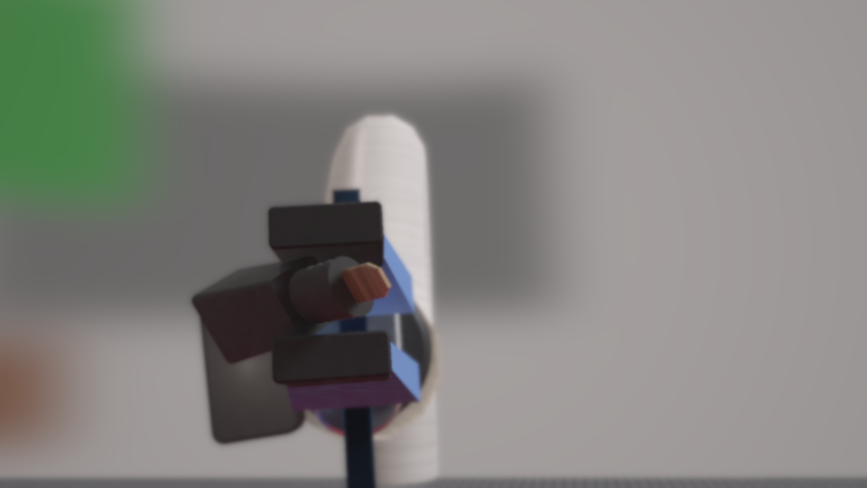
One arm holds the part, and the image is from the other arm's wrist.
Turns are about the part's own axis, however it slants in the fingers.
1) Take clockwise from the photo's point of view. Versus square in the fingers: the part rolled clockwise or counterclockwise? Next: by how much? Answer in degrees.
31 degrees counterclockwise

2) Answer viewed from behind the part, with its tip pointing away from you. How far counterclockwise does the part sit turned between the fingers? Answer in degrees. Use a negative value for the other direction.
-31
